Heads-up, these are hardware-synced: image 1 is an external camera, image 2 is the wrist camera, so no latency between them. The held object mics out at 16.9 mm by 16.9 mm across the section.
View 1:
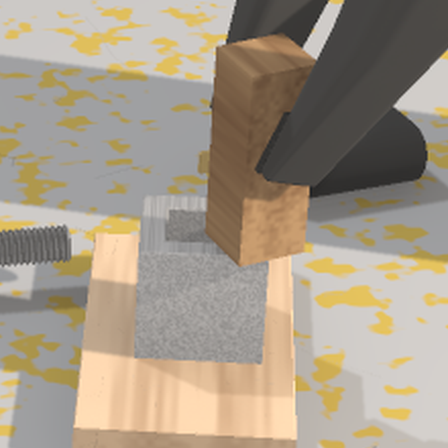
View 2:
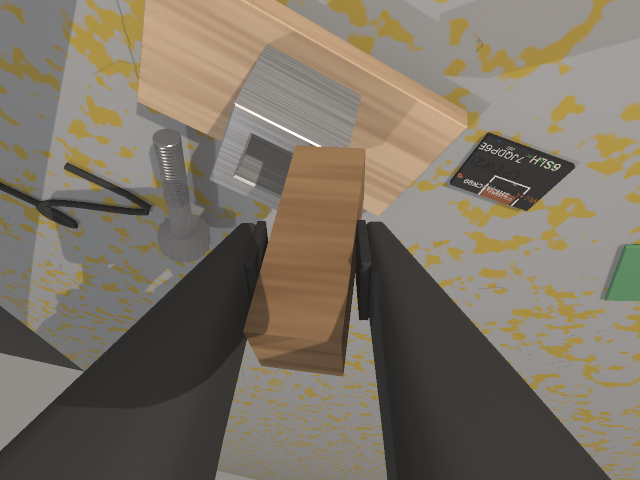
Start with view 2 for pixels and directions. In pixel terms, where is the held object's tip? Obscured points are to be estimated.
(331, 172)

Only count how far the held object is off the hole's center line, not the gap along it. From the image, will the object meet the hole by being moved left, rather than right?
Yes

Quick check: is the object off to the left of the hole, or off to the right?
It's off to the right.

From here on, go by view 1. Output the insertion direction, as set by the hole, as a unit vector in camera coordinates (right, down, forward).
[0.03, 0.86, 0.50]

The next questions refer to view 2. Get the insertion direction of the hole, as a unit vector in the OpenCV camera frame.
[0.19, -0.78, 0.59]

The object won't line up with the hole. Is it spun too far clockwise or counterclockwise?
It's spun 28.6° too far counterclockwise.

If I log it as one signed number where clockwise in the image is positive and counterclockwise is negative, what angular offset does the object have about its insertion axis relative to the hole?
-28.6°

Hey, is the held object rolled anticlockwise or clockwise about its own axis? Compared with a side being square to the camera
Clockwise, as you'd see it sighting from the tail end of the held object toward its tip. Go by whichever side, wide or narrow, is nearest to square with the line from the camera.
Anticlockwise

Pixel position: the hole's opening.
(272, 171)

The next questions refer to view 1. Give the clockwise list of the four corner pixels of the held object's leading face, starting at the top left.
(204, 233), (268, 219), (304, 252), (239, 267)

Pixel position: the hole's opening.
(204, 224)

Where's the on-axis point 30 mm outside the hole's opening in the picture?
(210, 110)

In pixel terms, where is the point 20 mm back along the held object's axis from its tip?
(259, 167)

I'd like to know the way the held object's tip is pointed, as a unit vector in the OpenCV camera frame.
[0.03, 0.84, 0.54]

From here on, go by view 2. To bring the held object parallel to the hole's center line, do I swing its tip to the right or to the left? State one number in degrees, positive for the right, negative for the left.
2.6

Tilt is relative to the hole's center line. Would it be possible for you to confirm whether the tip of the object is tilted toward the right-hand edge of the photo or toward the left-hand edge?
It is tilted toward the left-hand edge.

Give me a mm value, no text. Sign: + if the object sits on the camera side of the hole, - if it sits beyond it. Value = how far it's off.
9.2

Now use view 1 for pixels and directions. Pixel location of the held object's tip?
(254, 242)

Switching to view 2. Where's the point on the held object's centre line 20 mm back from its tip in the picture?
(320, 234)

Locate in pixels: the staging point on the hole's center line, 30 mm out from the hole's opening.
(238, 259)

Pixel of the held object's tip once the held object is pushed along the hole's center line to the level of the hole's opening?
(333, 165)

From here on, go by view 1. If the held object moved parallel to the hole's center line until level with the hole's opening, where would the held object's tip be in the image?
(253, 252)

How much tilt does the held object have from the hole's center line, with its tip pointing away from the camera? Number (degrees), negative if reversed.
2.6

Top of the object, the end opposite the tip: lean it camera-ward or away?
Away
